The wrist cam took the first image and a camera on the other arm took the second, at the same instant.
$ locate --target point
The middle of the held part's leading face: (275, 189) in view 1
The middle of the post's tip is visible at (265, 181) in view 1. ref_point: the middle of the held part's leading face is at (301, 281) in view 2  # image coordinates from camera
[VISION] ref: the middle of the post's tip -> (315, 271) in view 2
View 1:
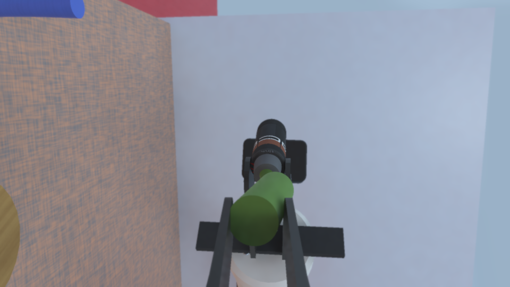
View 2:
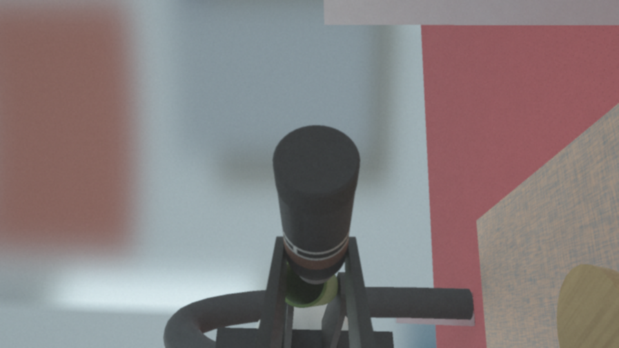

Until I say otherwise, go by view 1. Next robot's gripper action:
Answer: Tilt the held part's rear end 8° to the right and 17° further from the camera, pivoting on its leading end. Shift the held part 4.9 mm to the left and 1.5 mm nearer to the camera. Then guide it straight on.
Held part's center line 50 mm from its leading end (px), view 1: (255, 216)
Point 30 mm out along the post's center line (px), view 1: (262, 215)
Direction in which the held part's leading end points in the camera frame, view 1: [0.19, -0.08, 0.98]
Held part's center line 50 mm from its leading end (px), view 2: (318, 285)
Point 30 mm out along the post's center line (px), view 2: (315, 299)
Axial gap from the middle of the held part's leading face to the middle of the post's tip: 4.4 mm
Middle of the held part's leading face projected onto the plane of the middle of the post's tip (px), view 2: (301, 277)
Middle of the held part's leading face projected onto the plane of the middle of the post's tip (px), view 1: (275, 185)

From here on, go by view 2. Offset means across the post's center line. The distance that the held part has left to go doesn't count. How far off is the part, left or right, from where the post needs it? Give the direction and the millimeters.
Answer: 4.9 mm left

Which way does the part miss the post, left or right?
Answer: left

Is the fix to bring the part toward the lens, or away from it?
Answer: Away from the lens, 1.6 mm.
